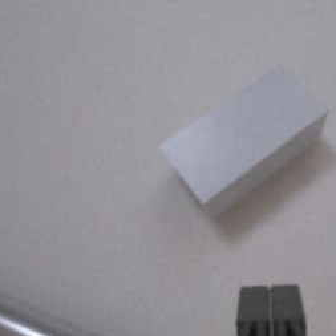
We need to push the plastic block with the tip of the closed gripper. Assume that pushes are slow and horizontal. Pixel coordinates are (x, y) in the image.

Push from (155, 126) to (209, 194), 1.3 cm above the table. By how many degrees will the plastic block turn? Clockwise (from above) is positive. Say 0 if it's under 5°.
-42
